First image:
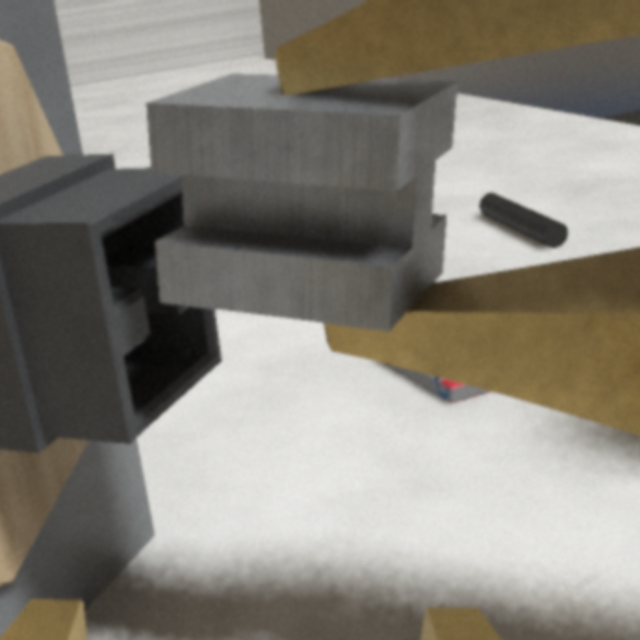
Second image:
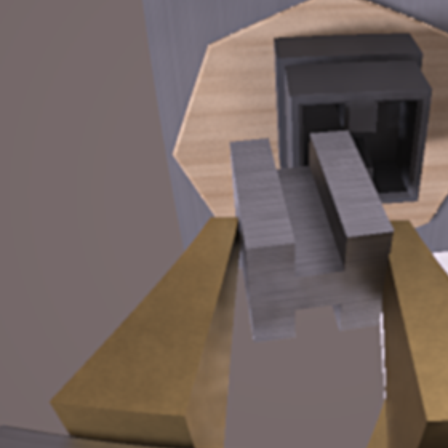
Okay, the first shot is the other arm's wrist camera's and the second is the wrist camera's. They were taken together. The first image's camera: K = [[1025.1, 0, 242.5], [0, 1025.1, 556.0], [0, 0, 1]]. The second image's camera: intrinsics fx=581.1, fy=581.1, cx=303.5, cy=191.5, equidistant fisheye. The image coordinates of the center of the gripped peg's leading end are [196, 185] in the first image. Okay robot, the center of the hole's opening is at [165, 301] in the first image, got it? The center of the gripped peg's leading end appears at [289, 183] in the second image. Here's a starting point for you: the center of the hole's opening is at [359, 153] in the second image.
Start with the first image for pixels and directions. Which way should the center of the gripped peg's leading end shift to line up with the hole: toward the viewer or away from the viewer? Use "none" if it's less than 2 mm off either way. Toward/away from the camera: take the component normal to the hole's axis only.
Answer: Away
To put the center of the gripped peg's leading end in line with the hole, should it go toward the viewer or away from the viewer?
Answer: Away
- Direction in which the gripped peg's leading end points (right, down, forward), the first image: [-0.91, -0.20, 0.36]
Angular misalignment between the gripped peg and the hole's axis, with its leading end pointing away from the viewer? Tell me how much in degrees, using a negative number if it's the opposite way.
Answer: -1
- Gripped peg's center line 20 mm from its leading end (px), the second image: [306, 243]
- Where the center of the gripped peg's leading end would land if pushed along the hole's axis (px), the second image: [287, 161]
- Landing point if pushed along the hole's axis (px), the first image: [142, 187]
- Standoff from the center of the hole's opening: 8.9 mm
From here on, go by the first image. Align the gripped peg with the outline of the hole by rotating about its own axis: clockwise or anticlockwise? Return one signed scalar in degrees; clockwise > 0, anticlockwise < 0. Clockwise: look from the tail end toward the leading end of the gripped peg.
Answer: -1
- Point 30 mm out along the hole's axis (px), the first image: [347, 306]
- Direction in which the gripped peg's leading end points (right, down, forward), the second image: [-0.18, -0.61, 0.77]
